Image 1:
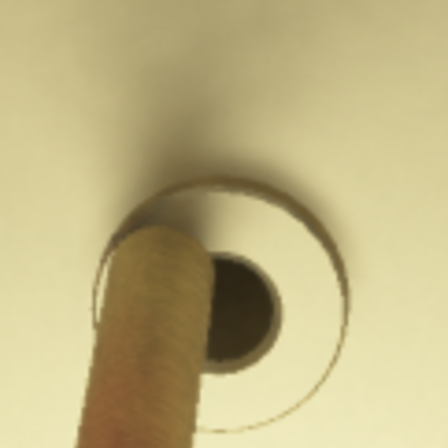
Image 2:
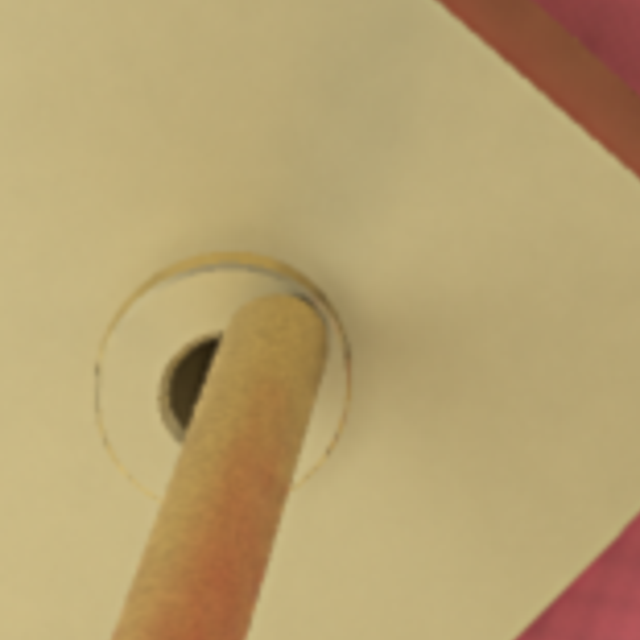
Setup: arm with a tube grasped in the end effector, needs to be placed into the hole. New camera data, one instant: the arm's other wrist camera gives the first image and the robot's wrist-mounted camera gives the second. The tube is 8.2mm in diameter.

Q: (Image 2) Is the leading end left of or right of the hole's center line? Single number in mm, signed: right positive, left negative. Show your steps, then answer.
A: Leading end at x=275, y=348, hole at x=222, y=395
Gap along the axis ≈ 0.8 mm
Pushed straight in, it lands at x=275, y=344
Its miss has a component of 54.8 px right
Scale that way ≈ 13.14 px/mm
Offset = 54.8 / 13.14 = 4.2 mm
Final answer: 4.2
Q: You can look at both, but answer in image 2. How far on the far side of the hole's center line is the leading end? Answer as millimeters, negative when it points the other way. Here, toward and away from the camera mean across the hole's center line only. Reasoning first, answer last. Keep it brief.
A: Image 2: leading end at x=275, y=348, hole at x=222, y=395
Image 1: leading end at x=161, y=275, hole at x=218, y=313
Let g be the gap along the axis, d the offset away from image 2's camera, and s the offset to the right in image 2
s ≈ 4.2 mm
In image 2 it looks -3.1 mm out along the axis: 0.39 g + 0.92 d - 0.02 s = -3.1
In image 1 it looks -1.9 mm out along the axis: 0.34 g - 0.39 d - 0.85 s = -1.9
Solving: g = 0.8 mm, d = -3.6 mm
Final answer: -3.6
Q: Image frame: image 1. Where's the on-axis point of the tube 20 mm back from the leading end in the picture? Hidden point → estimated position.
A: x=140, y=408
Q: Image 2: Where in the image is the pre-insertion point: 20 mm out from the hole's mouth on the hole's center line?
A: x=224, y=509
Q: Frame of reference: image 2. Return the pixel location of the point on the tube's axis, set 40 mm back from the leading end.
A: x=195, y=590
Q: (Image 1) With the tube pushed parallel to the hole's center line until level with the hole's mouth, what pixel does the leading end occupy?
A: x=162, y=271
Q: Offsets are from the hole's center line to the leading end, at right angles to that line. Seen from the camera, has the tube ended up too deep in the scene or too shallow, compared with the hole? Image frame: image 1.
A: Too shallow
